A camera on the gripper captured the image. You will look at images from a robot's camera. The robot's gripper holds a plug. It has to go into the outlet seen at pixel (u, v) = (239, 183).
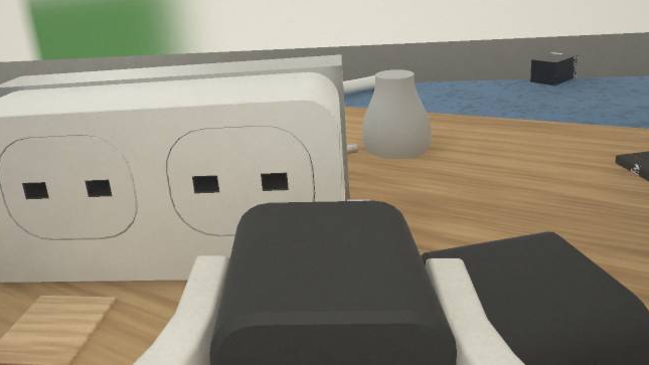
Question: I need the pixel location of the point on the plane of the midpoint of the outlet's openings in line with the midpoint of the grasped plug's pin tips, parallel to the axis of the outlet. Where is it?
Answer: [320, 180]

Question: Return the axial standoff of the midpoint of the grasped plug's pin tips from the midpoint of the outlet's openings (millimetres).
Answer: 15.7

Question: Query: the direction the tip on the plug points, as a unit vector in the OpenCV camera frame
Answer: [0.02, -0.26, 0.97]

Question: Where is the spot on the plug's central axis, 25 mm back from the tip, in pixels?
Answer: [323, 258]

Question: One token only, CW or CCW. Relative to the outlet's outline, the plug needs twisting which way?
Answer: CCW

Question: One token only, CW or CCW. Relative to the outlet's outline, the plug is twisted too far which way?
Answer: CW

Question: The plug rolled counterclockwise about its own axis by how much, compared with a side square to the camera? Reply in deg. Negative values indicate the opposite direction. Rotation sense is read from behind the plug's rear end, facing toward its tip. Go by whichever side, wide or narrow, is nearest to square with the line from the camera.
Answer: -3

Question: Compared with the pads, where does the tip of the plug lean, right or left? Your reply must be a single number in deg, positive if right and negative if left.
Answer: -3

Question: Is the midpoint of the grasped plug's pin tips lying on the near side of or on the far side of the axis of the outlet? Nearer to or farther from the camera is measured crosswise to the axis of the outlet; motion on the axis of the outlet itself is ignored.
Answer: Near side

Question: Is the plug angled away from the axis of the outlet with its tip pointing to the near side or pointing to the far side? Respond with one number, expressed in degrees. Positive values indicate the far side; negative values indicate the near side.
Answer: +2

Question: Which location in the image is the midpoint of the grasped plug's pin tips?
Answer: [318, 206]

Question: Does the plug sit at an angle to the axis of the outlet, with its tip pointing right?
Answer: No
